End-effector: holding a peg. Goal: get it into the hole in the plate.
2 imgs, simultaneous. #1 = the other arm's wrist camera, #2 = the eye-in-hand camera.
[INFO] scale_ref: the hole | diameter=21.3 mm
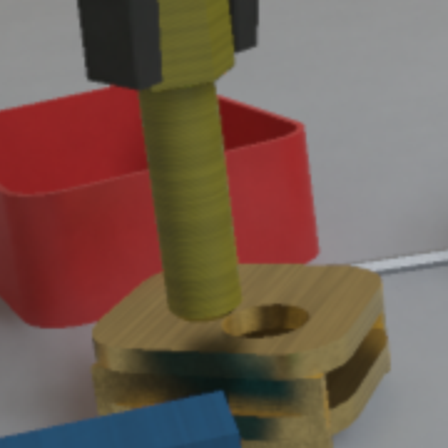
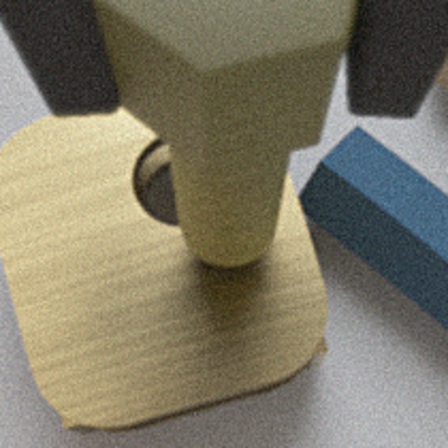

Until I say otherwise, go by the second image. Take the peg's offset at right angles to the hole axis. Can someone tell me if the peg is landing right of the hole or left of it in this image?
It's landing right of it.
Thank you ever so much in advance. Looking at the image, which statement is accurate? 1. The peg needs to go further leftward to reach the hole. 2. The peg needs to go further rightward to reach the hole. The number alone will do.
1
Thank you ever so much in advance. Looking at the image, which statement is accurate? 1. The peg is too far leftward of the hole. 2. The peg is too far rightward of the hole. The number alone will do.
2
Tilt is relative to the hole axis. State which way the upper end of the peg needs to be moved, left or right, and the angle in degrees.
Left, 2 degrees
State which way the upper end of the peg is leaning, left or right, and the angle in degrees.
Right, 2 degrees
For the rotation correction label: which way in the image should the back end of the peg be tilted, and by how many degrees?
Left, 2°
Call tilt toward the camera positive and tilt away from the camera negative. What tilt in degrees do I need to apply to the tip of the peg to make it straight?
-2°
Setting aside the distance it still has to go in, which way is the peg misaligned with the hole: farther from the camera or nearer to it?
Nearer
